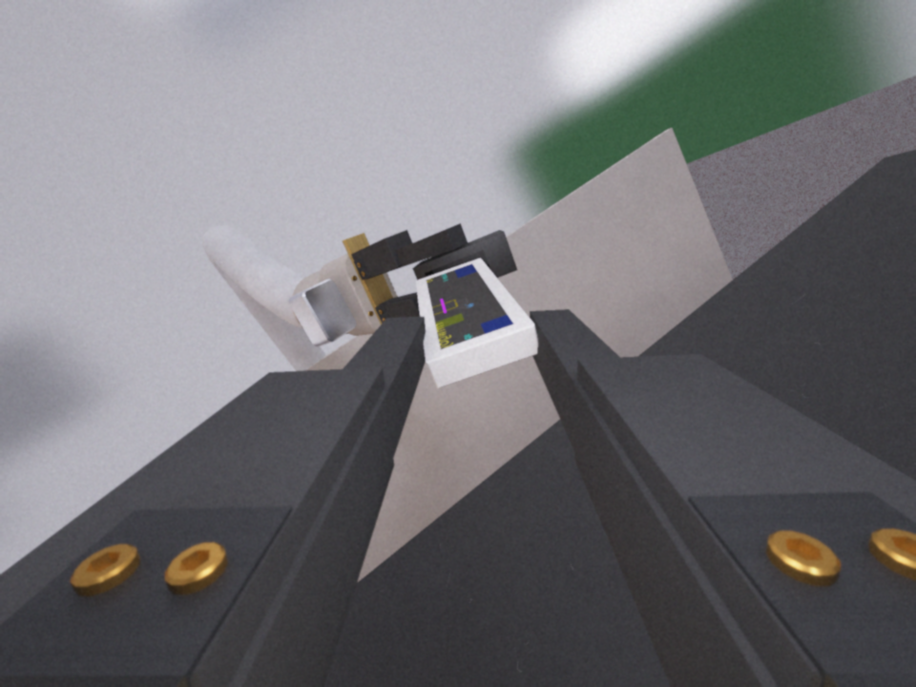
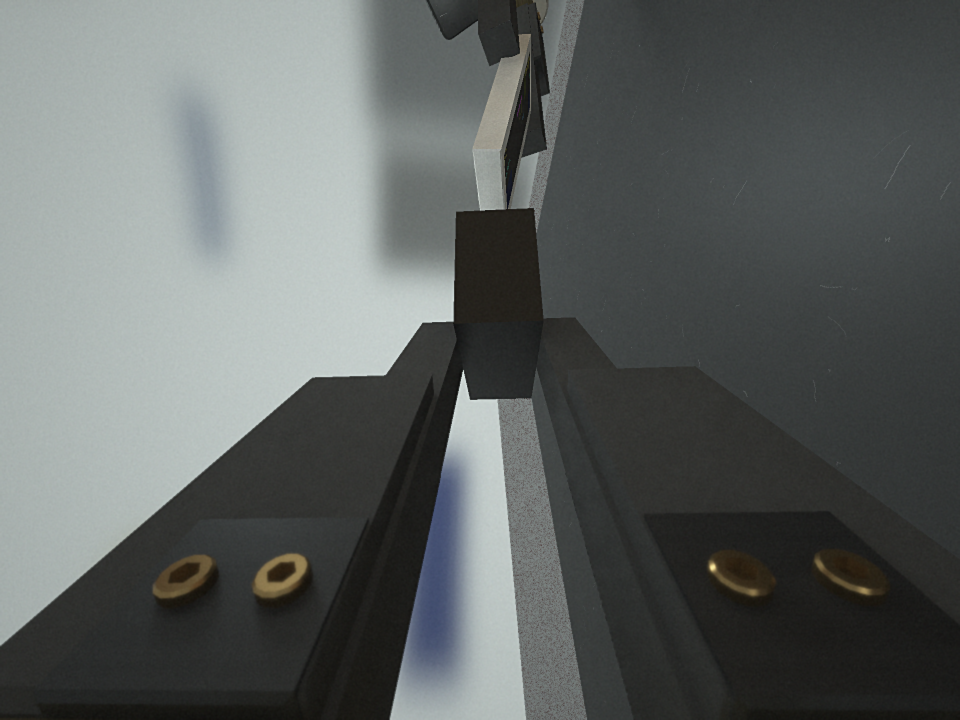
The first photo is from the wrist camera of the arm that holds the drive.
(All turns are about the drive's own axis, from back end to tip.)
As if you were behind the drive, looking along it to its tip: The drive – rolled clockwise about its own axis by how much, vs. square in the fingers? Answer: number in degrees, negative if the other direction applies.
-14
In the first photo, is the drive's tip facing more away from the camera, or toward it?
Away
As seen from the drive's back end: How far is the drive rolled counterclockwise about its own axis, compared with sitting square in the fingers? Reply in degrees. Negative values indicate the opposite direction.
14
